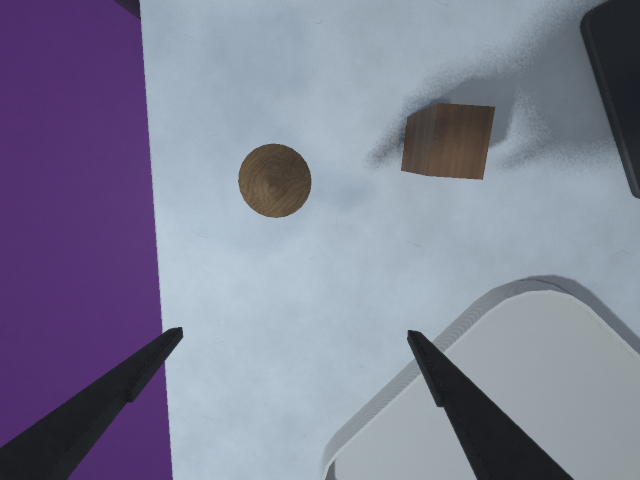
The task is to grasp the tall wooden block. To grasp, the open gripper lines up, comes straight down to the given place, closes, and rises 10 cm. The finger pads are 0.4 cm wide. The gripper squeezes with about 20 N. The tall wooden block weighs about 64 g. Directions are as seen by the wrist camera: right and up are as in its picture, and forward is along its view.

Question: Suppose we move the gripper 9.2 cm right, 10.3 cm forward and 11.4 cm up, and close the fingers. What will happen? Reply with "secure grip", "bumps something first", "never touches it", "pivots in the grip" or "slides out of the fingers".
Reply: secure grip

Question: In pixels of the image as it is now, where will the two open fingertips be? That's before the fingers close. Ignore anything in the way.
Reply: (382, 118) and (507, 119)

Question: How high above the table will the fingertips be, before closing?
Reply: 4.7 cm

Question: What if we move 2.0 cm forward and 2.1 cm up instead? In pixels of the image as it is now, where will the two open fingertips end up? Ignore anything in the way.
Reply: (201, 269) and (395, 271)

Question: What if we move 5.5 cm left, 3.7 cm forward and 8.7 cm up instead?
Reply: (98, 127) and (271, 129)

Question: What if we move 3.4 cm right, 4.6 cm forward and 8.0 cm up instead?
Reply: (287, 147) and (453, 149)

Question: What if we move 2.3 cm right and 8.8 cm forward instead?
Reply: (275, 294) and (408, 296)

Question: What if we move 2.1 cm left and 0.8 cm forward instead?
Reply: (138, 326) and (348, 328)

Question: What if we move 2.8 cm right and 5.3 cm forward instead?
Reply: (277, 305) and (435, 306)

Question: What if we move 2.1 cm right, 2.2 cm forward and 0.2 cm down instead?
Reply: (252, 324) and (444, 326)

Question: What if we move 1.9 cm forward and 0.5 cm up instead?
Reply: (200, 308) and (395, 310)
